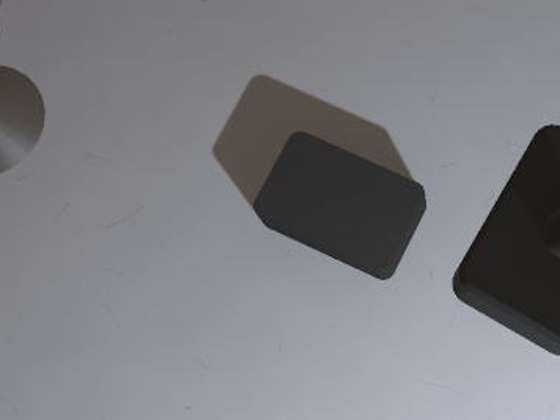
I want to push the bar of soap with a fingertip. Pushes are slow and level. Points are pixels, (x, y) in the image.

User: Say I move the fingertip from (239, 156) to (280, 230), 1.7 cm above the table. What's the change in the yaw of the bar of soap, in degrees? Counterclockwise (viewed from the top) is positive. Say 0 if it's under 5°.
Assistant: 26
